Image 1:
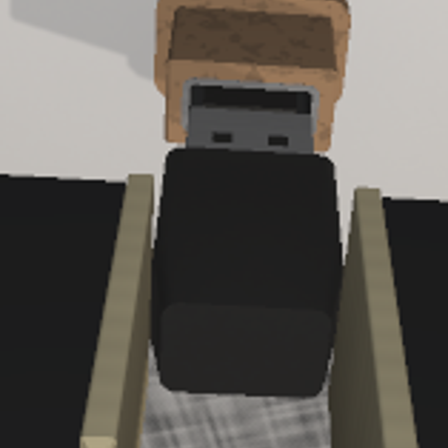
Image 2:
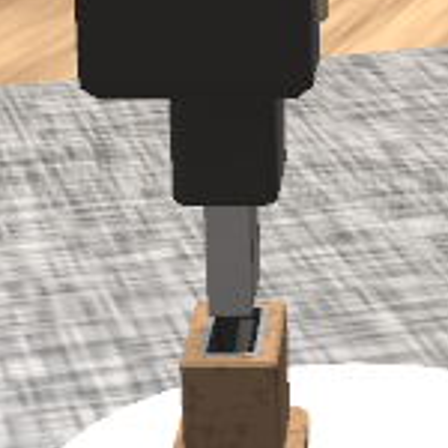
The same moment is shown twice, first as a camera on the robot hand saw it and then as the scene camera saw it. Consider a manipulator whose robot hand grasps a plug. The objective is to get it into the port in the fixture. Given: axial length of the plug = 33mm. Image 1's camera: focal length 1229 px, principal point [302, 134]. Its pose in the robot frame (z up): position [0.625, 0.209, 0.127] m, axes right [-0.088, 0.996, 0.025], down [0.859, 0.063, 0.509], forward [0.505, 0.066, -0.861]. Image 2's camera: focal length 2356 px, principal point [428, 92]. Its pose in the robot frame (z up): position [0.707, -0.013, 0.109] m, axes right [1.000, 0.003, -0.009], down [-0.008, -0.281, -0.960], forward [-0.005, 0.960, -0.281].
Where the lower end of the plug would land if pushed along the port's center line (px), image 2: [235, 330]

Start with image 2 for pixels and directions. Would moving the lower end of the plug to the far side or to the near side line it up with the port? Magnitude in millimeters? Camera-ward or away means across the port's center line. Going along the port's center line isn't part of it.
0.0 mm
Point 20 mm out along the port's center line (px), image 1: [247, 221]
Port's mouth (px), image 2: [234, 330]
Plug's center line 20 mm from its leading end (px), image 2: [228, 107]
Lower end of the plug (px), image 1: [249, 129]
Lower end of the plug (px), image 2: [234, 295]
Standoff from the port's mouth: 3.9 mm
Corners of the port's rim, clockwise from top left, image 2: [216, 308], [262, 308], [253, 353], [205, 353]
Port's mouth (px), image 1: [250, 108]
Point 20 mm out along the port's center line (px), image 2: [228, 144]
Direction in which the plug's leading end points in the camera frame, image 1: [-0.03, -0.51, 0.86]
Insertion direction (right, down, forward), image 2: [0.01, 0.96, 0.28]

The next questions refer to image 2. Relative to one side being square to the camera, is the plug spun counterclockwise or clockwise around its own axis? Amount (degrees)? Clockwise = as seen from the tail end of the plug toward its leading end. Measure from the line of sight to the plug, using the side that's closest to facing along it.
Clockwise, 5 degrees

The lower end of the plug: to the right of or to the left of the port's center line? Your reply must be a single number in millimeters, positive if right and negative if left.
+0.1
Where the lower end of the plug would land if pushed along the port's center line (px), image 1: [249, 110]
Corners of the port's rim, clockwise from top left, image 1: [190, 83], [312, 92], [308, 133], [188, 125]
